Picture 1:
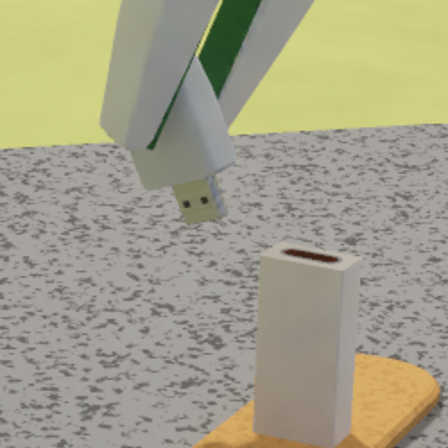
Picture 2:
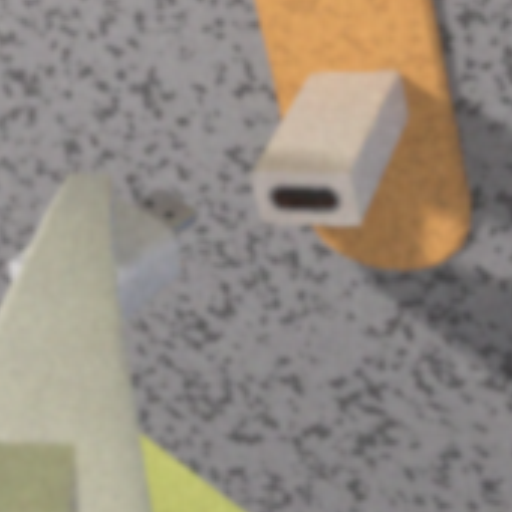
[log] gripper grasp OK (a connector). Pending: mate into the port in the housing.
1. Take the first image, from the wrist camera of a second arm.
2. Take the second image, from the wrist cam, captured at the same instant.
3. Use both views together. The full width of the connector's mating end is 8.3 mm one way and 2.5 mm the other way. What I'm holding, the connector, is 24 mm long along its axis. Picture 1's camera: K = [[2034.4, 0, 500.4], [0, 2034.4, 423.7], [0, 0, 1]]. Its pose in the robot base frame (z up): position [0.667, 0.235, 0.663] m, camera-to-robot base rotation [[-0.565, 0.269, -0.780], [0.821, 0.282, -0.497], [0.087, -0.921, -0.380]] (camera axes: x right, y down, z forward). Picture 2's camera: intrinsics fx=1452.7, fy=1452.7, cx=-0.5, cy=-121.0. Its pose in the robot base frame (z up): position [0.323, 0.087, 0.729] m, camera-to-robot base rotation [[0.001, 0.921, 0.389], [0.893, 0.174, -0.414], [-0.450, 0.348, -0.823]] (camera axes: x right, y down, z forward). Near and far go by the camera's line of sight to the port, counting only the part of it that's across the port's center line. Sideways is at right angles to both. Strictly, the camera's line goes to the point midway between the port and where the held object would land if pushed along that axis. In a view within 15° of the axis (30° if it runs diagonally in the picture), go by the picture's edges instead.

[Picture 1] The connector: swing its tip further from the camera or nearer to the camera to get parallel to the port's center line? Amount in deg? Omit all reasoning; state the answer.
Further, 7.7 degrees

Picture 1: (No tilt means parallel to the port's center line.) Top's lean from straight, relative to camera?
7.7° away from the camera.

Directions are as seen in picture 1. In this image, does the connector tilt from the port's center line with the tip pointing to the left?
No

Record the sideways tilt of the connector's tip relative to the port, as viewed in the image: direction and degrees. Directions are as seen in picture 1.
Right, 22.3°

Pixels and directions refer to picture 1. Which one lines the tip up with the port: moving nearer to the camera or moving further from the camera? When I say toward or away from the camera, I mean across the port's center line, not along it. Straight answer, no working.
Nearer

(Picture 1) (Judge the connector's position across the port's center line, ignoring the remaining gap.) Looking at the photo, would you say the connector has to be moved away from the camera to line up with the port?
No

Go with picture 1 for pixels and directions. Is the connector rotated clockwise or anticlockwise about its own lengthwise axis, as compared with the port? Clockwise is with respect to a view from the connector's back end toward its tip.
Clockwise

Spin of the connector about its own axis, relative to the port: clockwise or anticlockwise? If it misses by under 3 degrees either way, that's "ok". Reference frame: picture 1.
Clockwise
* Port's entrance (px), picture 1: (311, 256)
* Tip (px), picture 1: (208, 220)
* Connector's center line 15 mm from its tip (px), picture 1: (173, 127)
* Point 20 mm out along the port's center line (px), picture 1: (318, 126)
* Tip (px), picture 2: (176, 204)
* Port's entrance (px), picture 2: (304, 198)
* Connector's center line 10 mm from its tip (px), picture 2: (126, 242)
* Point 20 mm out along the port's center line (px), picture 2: (258, 286)
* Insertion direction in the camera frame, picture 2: [0.45, -0.35, 0.82]
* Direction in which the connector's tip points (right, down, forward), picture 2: [0.74, -0.39, 0.54]
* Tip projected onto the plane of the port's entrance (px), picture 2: (183, 194)
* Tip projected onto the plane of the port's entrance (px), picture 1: (207, 235)

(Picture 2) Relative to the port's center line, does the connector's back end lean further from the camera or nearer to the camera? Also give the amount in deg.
Further, 16.5 degrees

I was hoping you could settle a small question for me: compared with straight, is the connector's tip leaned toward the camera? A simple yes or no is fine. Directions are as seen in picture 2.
Yes
